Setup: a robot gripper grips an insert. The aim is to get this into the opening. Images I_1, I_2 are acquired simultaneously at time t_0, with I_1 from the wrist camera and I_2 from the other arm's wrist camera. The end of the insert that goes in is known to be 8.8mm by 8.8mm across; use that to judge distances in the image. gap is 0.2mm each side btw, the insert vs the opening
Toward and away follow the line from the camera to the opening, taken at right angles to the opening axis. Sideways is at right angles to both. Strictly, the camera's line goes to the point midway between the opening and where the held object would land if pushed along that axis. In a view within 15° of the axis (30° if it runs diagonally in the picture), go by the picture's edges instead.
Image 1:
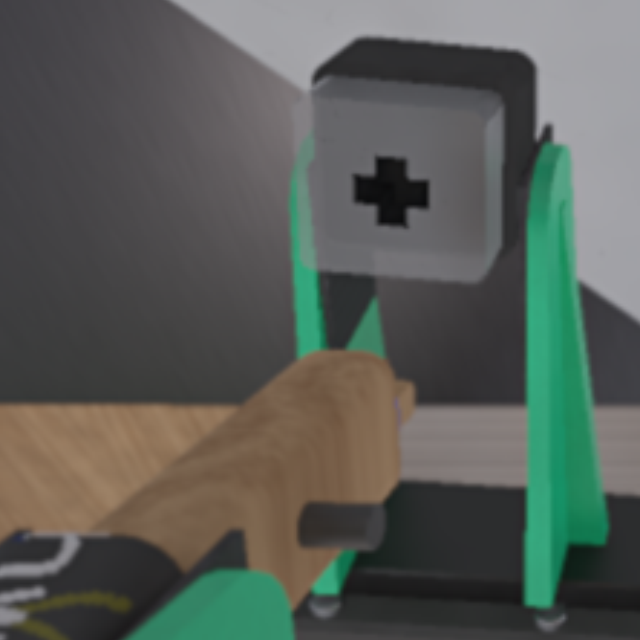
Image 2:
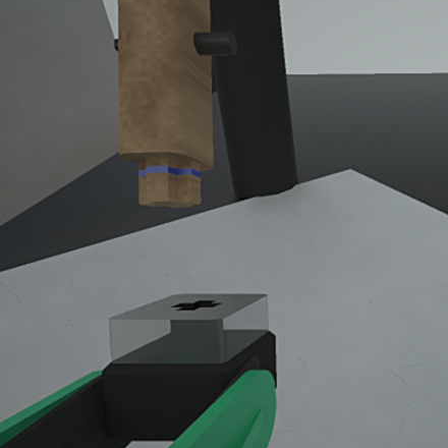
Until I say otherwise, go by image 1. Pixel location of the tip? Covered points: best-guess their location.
(375, 395)
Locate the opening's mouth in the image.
(391, 192)
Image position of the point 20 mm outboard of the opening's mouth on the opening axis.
(333, 260)
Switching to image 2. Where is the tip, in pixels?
(170, 204)
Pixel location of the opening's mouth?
(196, 305)
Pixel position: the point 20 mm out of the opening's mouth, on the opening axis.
(192, 212)
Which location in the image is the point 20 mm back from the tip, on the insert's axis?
(169, 95)
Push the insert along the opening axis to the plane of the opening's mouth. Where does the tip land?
(176, 325)
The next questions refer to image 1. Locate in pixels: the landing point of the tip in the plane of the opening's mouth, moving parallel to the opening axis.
(431, 306)
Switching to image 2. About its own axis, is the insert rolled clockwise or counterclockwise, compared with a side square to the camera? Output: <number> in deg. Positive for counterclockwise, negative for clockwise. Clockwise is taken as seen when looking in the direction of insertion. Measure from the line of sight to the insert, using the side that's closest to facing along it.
-26
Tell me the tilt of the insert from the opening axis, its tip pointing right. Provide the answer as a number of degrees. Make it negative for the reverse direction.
-1
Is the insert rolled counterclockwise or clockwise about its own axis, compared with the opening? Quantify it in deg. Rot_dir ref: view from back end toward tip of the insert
6° counterclockwise
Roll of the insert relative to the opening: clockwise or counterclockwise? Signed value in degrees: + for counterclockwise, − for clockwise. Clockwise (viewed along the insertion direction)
6
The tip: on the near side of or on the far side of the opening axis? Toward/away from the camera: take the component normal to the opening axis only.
near side
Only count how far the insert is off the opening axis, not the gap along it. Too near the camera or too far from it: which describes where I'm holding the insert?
Too near the camera.
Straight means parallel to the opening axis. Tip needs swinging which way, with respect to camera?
Away from the camera.
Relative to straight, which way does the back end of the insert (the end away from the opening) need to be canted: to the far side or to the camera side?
Camera side
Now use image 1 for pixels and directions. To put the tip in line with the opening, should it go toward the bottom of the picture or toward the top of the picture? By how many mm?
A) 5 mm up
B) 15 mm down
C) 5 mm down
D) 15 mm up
D
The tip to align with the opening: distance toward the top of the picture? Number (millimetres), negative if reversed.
15
